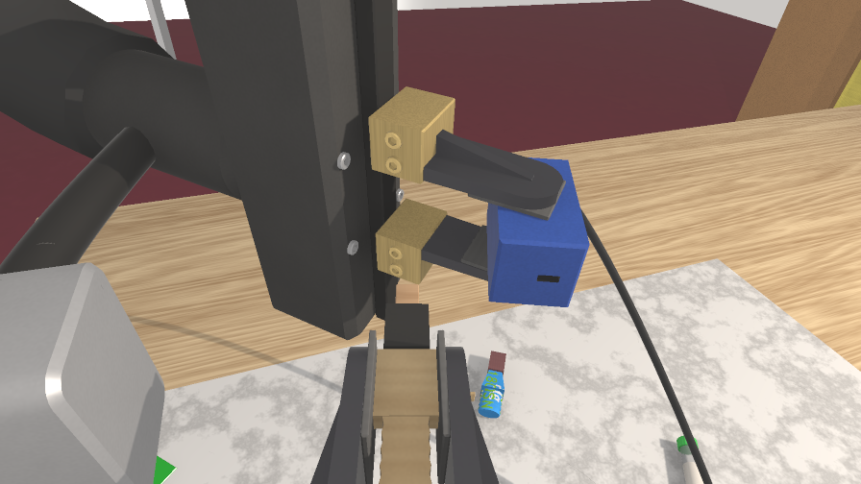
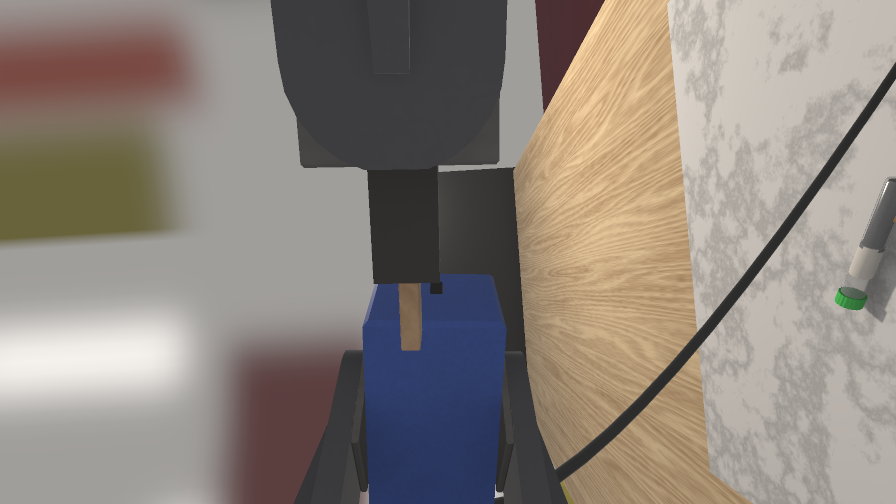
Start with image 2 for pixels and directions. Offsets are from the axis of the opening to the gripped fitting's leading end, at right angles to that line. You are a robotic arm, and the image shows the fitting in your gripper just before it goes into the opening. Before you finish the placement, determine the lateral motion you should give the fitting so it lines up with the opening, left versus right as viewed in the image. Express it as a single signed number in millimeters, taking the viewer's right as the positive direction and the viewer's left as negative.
+3.5 mm
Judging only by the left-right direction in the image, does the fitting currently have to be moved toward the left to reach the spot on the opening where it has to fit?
No
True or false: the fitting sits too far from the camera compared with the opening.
False
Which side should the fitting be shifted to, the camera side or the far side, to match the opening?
The far side, 37.1 mm.
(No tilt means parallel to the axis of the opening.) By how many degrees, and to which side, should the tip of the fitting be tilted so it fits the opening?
2° to the left
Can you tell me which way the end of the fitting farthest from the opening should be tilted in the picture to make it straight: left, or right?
Right
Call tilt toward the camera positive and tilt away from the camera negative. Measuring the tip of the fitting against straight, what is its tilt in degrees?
+6°
